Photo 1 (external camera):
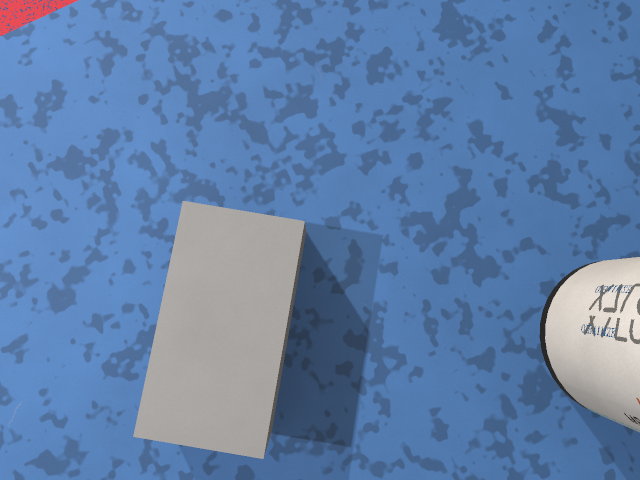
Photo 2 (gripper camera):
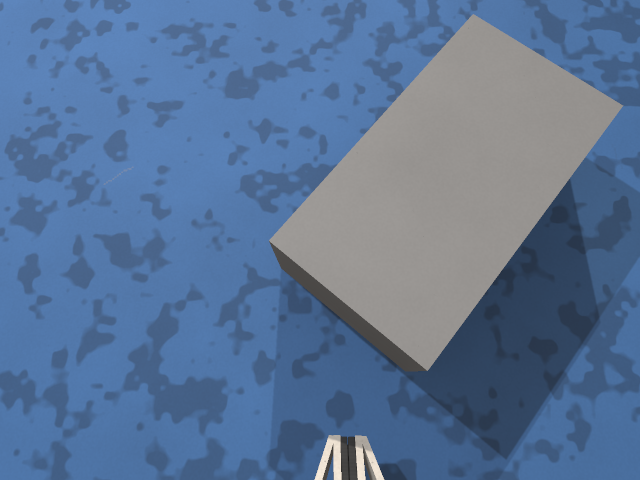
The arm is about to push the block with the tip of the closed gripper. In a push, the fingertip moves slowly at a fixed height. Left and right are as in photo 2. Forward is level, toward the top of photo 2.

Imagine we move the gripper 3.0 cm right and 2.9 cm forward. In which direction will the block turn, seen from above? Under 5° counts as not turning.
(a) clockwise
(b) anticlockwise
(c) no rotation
b

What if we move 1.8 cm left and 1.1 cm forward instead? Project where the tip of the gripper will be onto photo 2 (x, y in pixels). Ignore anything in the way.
(281, 400)

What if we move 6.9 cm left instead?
(98, 440)

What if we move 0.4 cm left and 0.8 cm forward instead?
(331, 411)
